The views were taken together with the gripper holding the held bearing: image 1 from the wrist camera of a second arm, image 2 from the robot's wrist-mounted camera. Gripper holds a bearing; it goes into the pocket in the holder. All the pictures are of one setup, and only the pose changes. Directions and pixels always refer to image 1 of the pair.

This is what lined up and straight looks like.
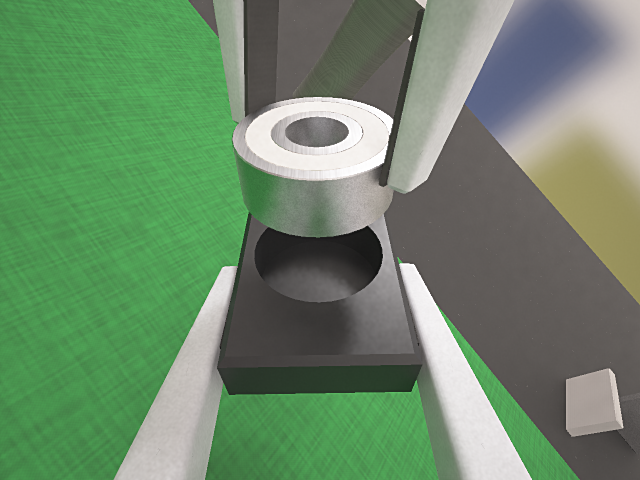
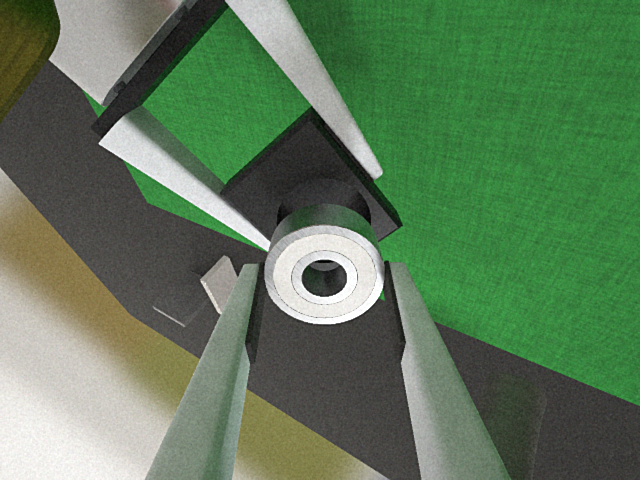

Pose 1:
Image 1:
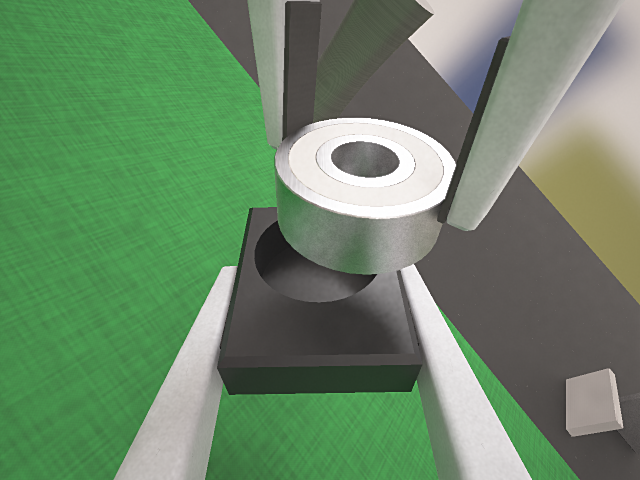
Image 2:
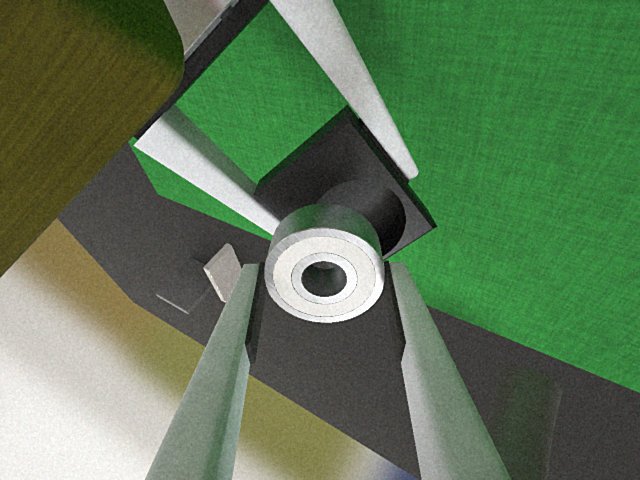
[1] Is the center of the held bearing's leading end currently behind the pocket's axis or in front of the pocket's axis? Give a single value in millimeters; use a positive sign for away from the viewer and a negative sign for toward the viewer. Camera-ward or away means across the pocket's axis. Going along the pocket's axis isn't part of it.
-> -10

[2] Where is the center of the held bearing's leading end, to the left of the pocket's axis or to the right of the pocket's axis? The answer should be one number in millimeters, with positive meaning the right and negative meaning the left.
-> 11
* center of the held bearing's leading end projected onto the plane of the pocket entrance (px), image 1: [352, 273]
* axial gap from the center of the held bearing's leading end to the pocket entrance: 25 mm

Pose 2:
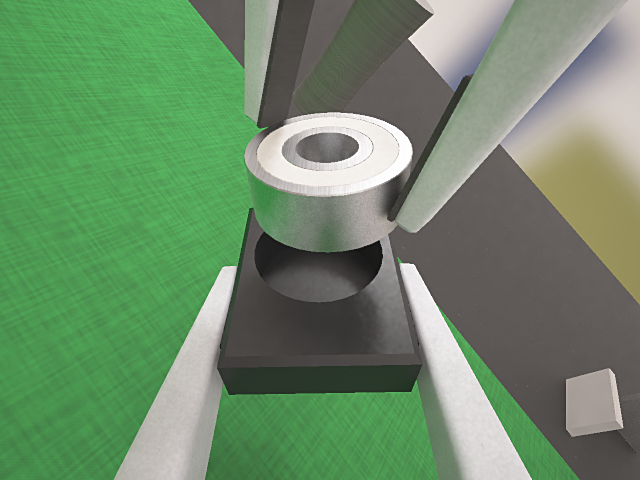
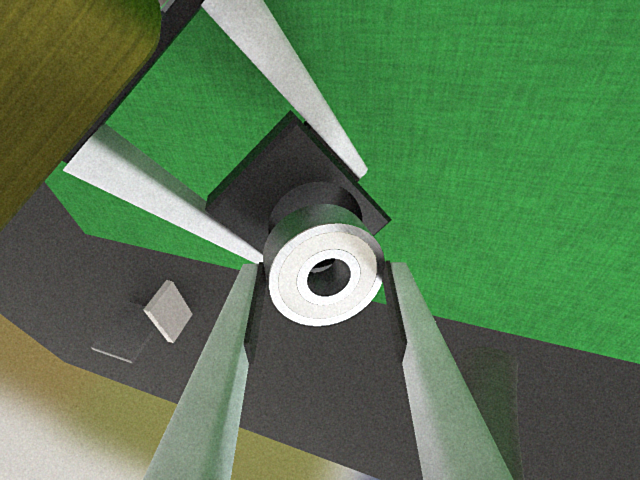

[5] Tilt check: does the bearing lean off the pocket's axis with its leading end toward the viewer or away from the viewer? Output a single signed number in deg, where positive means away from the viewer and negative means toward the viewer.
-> -1.7

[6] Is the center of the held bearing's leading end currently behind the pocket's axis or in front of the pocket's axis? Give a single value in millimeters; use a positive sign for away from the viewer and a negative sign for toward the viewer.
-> -3

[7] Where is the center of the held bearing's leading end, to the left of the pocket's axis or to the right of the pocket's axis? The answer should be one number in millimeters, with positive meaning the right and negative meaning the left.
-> 3
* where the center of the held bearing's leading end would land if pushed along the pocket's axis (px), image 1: [328, 255]
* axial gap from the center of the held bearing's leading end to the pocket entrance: 23 mm

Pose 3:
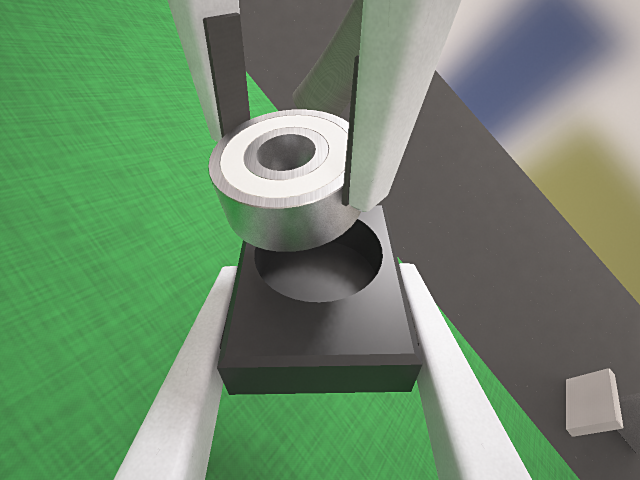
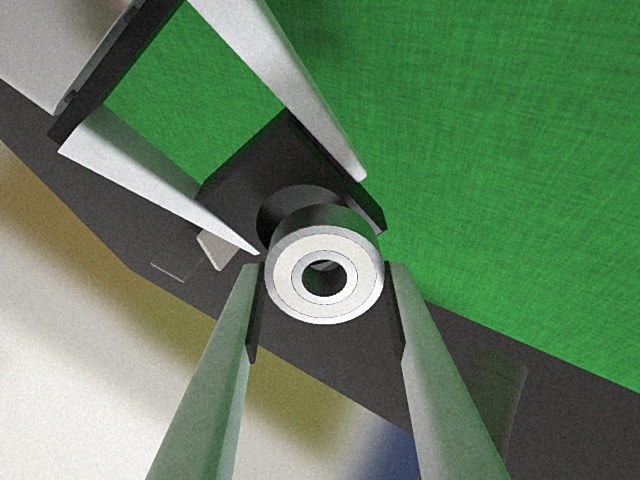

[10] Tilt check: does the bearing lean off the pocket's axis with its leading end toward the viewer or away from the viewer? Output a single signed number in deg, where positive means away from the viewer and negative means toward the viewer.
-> 6.0

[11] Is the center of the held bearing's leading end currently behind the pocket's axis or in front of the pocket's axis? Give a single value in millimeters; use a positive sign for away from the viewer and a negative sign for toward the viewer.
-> 4

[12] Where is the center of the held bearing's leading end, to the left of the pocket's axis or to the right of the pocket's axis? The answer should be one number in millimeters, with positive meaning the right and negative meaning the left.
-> -7
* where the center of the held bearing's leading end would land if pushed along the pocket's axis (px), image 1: [297, 241]
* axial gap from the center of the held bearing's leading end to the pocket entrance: 20 mm

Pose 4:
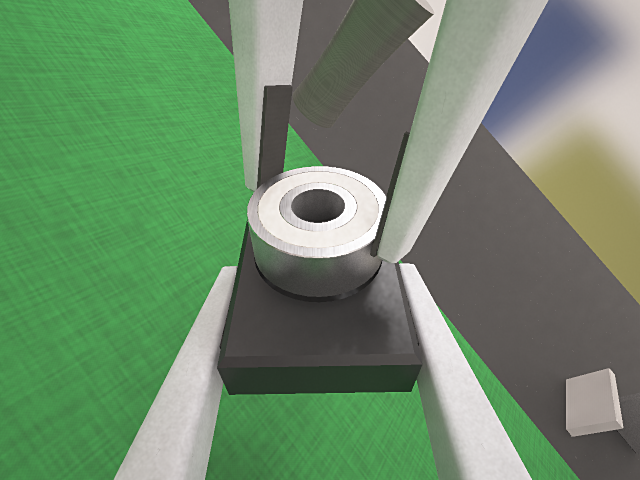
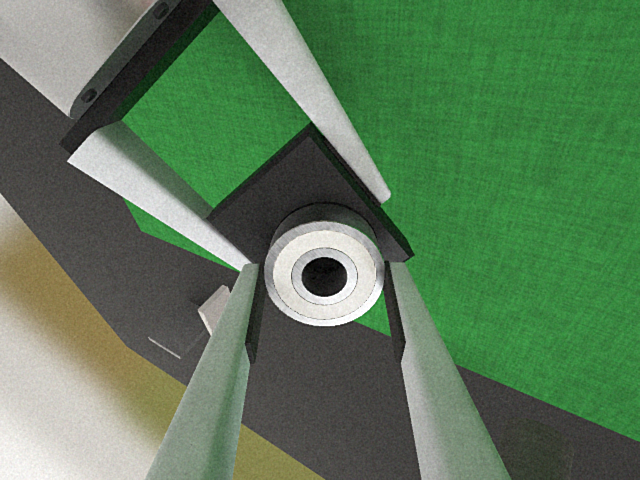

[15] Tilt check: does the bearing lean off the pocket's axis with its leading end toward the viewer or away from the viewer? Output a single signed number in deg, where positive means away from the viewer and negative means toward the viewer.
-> 0.1

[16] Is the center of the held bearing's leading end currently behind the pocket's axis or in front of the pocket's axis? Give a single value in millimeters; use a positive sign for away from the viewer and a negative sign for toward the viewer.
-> 0

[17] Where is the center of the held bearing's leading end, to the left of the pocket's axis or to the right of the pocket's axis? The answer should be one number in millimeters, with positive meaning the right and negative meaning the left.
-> 0
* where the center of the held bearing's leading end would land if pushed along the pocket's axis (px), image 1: [318, 250]
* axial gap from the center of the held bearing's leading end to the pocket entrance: 3 mm

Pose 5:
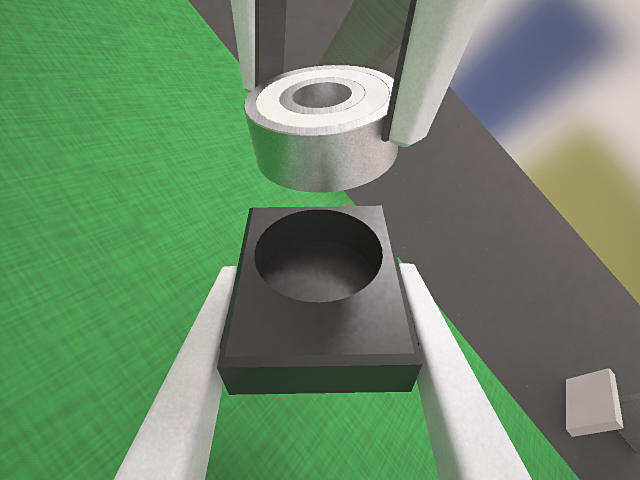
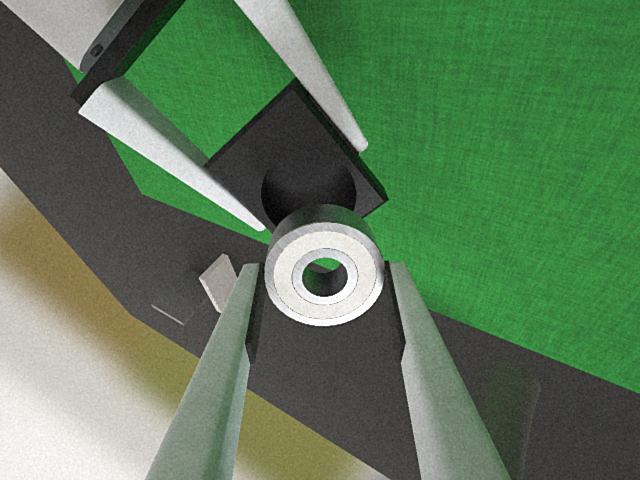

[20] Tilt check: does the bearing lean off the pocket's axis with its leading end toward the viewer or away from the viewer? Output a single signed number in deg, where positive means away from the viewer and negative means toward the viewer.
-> 1.2

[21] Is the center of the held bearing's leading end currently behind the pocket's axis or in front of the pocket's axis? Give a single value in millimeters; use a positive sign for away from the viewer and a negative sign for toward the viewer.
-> 13

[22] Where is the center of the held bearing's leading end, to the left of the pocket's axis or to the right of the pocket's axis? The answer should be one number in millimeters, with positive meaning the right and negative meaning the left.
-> 3
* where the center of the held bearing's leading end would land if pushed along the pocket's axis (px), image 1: [325, 223]
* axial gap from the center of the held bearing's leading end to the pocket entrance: 31 mm
